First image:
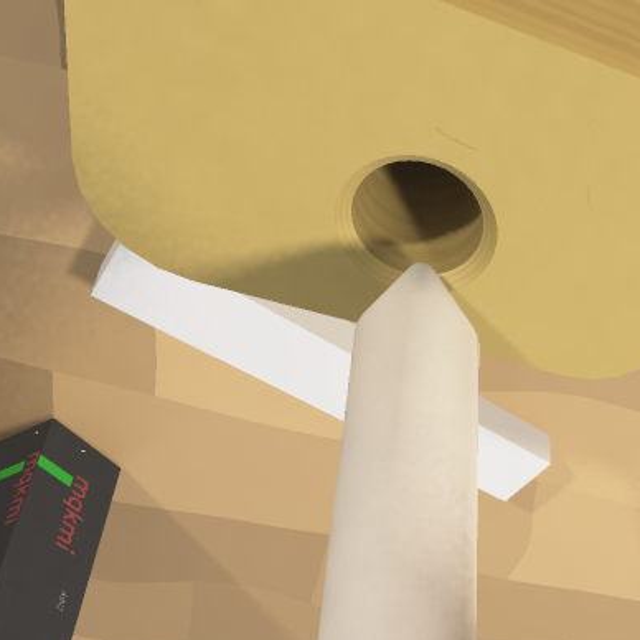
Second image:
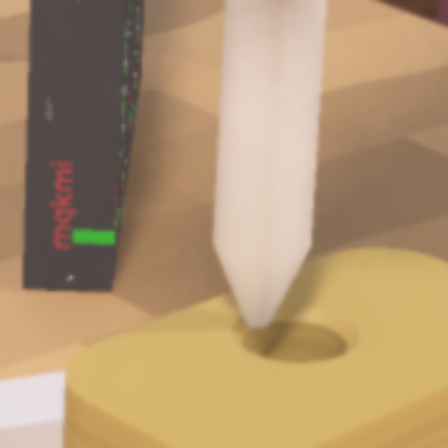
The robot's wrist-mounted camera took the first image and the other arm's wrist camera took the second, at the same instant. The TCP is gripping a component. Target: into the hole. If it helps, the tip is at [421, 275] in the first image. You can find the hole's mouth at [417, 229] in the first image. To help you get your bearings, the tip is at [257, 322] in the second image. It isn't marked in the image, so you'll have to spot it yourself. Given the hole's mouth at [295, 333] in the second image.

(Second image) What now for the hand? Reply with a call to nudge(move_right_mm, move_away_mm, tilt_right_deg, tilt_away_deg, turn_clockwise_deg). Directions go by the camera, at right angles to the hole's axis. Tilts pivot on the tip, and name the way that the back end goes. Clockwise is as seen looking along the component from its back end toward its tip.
nudge(5.1, -2.5, 0, 0, 0)
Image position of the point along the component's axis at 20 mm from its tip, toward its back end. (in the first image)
[413, 403]
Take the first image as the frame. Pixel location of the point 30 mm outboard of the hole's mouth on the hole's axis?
[403, 436]
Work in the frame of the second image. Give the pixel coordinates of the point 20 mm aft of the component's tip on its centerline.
[265, 181]
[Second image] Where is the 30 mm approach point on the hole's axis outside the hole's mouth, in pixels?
[308, 120]
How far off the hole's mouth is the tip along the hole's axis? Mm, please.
0.1 mm
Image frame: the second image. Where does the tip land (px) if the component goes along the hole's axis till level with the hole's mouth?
[257, 323]
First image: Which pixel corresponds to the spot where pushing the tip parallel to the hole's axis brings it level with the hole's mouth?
[421, 274]
